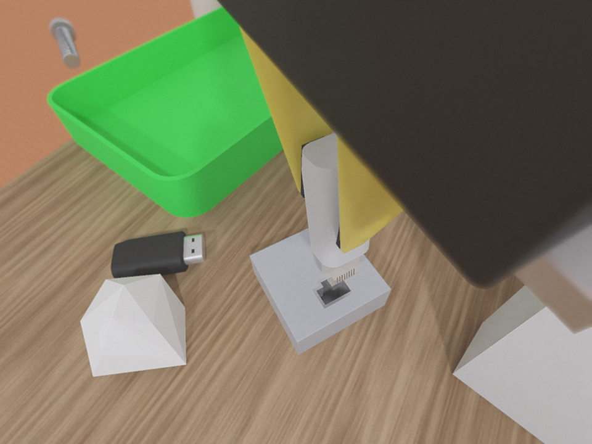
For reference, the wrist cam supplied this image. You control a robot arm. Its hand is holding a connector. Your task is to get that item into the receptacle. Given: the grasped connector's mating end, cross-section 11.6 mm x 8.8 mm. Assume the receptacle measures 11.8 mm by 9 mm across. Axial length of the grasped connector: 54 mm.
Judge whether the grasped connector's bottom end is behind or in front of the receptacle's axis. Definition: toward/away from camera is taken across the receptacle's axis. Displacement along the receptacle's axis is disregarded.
Behind

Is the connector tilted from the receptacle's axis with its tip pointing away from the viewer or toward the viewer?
Toward

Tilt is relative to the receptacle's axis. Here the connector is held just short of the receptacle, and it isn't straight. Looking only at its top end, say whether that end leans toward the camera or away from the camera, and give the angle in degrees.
Away from the camera, 7°

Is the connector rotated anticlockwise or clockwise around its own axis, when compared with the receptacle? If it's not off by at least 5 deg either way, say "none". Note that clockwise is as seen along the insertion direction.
none

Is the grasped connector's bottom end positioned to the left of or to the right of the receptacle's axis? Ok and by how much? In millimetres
Right, 1.7 mm

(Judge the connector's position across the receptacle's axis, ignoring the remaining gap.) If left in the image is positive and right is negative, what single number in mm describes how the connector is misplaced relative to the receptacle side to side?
-1.7 mm

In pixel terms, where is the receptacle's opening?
[333, 290]

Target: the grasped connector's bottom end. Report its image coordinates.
[340, 273]

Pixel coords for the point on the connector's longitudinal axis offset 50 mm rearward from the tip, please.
[337, 159]

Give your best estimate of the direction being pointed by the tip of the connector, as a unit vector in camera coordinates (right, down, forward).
[0.11, 0.70, 0.71]

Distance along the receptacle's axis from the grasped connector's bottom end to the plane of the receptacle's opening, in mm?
12.3 mm

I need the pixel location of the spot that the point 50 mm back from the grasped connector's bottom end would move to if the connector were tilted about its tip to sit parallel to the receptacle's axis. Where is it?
[355, 176]

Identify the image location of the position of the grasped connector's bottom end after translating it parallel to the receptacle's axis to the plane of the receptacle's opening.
[338, 288]
